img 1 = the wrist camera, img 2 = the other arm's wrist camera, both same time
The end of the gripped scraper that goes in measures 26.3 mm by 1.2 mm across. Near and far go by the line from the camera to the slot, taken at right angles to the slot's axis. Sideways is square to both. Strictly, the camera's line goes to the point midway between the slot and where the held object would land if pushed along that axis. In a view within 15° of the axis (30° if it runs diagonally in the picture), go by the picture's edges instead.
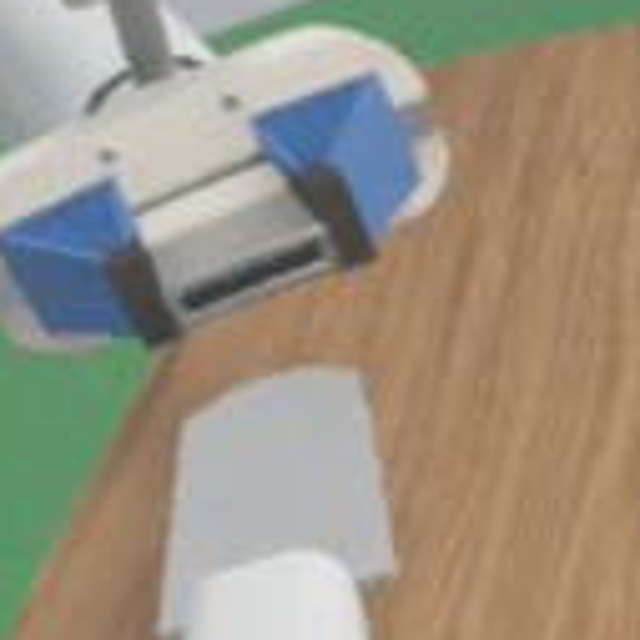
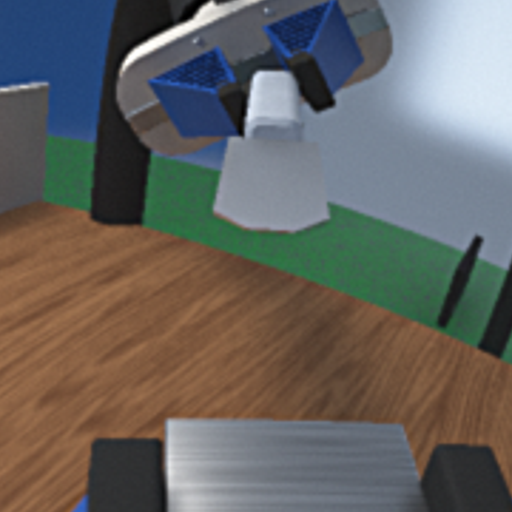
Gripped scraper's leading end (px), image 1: [269, 378]
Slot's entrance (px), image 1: [251, 278]
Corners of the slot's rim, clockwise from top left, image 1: [177, 298], [317, 241], [326, 261], [187, 317]
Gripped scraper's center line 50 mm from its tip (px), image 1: [275, 544]
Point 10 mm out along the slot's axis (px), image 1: [259, 292]
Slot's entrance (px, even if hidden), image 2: [283, 442]
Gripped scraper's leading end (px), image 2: [270, 230]
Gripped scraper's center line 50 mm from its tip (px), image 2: [273, 154]
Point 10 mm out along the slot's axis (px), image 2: [275, 398]
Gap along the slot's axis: 62.8 mm
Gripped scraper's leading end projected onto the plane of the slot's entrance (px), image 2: [320, 425]
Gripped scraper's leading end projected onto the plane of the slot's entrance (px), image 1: [220, 272]
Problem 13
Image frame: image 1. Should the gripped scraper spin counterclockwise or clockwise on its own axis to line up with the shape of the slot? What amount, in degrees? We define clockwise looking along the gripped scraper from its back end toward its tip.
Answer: Counterclockwise, 2 degrees
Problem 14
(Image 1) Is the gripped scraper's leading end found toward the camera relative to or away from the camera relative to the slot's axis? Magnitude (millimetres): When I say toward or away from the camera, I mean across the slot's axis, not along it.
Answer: Toward, 3.7 mm
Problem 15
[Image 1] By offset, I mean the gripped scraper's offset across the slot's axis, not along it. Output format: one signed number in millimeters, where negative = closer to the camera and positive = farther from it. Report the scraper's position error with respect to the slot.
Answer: -3.7
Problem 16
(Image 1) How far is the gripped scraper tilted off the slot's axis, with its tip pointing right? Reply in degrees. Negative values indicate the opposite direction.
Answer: 8
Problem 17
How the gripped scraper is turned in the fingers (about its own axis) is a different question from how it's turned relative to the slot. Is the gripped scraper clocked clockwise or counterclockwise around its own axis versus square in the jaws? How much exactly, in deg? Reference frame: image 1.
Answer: Counterclockwise, 27 degrees
